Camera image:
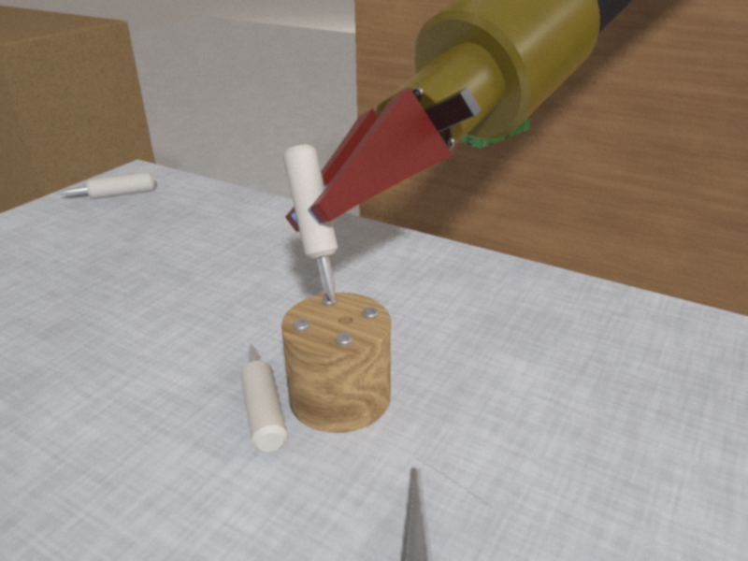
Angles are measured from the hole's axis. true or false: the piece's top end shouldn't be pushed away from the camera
true

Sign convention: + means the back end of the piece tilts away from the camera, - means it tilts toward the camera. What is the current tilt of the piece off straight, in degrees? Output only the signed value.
+29.4

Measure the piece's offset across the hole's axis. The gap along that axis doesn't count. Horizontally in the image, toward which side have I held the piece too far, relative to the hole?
The left.

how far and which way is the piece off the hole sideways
4.7 mm left

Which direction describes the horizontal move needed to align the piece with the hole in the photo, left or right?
Right

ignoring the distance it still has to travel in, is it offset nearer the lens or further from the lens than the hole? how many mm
further from the lens, 9.1 mm

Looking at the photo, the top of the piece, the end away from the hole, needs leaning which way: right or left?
right
